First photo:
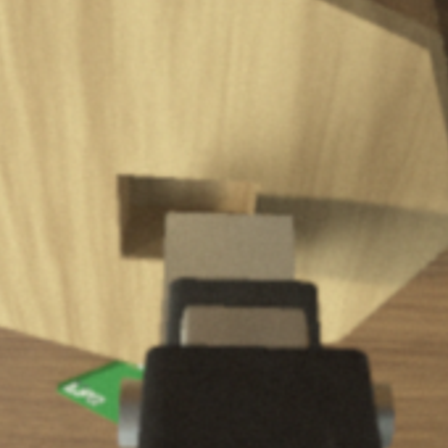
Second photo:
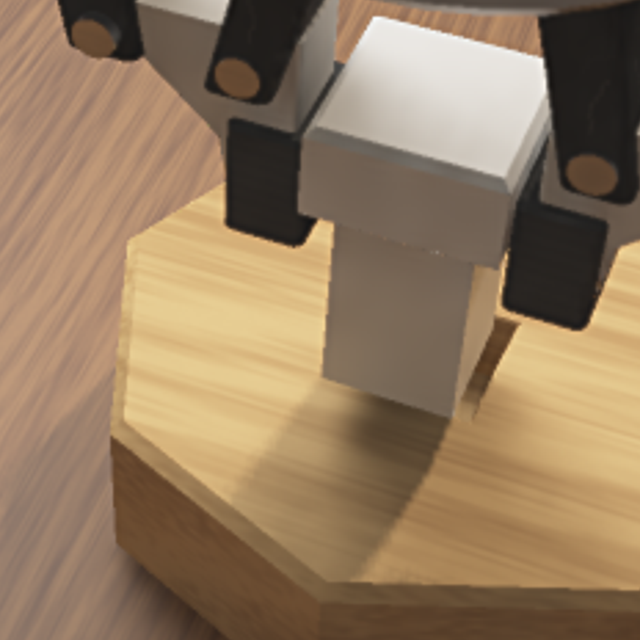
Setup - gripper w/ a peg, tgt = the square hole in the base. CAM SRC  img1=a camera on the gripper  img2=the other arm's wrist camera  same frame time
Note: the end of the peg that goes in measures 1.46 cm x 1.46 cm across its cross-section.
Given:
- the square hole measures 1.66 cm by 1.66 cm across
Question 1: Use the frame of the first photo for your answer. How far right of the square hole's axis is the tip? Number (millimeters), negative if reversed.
5.3
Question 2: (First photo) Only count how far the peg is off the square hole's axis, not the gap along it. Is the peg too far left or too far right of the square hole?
right
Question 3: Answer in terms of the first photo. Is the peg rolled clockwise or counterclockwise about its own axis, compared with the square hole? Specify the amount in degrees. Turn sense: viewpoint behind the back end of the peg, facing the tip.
Counterclockwise, 2°
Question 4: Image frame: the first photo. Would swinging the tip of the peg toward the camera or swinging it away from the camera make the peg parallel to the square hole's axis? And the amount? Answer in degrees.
Toward, 2°
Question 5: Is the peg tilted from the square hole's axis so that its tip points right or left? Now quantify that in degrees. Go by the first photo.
Left, 2°
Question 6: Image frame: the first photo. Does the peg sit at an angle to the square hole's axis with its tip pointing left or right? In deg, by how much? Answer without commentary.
Left, 2°
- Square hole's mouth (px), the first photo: (186, 223)
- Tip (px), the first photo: (227, 250)
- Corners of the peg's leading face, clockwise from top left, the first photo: (171, 212), (287, 215), (278, 285), (173, 282)
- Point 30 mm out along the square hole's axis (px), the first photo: (169, 443)
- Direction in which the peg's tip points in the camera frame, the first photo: [0.00, -0.80, 0.61]
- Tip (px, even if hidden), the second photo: (407, 355)
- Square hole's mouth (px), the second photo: (422, 349)
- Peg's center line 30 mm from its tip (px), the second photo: (433, 144)
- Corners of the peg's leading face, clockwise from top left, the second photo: (369, 297), (486, 332), (448, 417), (326, 379)
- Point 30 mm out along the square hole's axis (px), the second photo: (441, 136)
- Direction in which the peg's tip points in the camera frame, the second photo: [0.01, 0.71, 0.70]
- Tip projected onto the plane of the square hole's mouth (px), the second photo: (405, 380)
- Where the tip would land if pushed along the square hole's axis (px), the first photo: (228, 226)
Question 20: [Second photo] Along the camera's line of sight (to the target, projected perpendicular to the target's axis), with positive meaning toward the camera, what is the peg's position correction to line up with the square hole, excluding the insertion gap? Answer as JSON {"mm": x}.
{"mm": -5.1}
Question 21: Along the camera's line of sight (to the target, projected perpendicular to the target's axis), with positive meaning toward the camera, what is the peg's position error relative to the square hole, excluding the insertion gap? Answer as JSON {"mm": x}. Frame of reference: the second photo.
{"mm": 5.1}
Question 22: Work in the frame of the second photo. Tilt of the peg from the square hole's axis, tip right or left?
Left
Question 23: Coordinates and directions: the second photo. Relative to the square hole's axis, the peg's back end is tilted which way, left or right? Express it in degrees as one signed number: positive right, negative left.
2
